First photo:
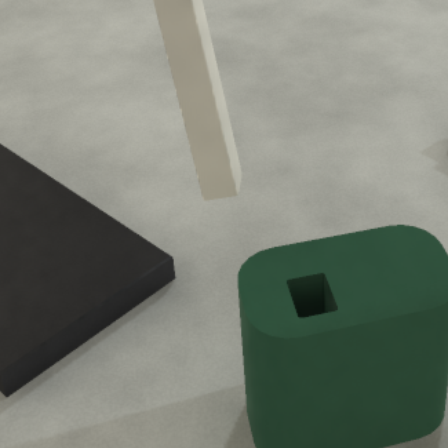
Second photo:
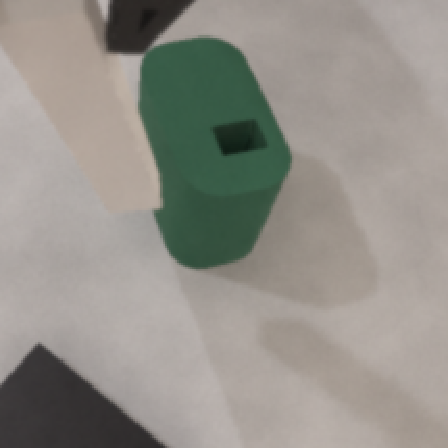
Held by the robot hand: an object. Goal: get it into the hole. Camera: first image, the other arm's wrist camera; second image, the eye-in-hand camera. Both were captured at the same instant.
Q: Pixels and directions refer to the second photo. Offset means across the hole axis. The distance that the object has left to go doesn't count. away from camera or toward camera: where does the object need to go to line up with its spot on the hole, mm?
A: away from camera, 28.5 mm

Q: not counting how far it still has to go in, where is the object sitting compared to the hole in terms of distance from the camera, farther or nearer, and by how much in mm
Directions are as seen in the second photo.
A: nearer, 28.5 mm

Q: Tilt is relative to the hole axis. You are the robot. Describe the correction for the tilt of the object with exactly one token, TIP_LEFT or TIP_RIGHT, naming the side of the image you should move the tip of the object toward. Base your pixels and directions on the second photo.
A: TIP_LEFT

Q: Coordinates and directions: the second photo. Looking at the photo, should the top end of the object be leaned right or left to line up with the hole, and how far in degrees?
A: Right, 8°

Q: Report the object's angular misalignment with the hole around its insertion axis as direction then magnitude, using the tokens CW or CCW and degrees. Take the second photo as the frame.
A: CW 14

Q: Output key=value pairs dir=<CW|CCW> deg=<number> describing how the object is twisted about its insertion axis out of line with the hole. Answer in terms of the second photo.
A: dir=CW deg=14

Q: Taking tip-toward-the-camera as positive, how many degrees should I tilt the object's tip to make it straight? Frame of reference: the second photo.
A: 12 degrees

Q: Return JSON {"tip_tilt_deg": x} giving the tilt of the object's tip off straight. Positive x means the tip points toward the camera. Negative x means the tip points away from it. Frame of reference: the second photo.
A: {"tip_tilt_deg": -12}

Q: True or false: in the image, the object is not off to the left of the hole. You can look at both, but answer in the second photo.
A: False

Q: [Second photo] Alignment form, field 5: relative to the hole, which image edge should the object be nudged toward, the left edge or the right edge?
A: Right edge
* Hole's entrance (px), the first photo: (311, 294)
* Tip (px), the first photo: (223, 187)
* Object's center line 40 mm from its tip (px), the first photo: (187, 38)
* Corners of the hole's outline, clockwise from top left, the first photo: (285, 280), (324, 272), (338, 310), (298, 318)
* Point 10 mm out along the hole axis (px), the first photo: (311, 262)
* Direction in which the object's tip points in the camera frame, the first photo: [0.16, 0.92, 0.36]
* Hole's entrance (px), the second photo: (239, 137)
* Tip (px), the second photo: (133, 192)
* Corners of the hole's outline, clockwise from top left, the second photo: (210, 127), (255, 118), (269, 147), (222, 156)
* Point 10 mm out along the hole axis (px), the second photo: (246, 114)
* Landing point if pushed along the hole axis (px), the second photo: (132, 212)
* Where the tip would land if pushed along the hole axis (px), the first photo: (225, 217)
